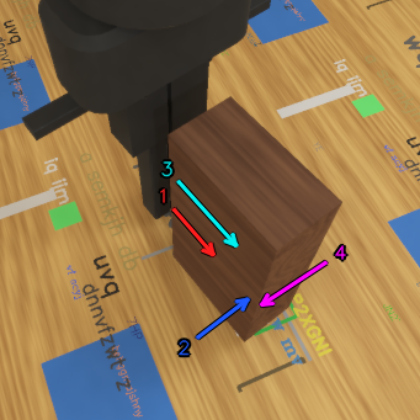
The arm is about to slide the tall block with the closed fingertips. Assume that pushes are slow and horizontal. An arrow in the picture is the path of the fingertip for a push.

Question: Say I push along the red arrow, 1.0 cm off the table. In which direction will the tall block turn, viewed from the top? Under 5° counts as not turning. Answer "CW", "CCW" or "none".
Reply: none
